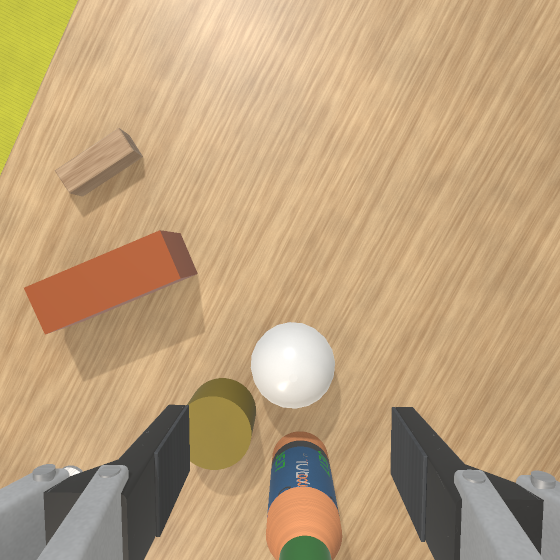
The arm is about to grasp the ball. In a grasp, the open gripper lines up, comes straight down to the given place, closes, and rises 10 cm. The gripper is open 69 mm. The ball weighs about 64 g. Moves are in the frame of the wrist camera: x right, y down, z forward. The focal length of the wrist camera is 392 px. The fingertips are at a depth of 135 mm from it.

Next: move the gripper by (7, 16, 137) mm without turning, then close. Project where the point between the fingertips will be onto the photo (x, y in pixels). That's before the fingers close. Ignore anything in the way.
(295, 381)

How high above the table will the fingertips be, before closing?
35 mm

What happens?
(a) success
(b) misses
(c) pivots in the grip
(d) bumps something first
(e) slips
a
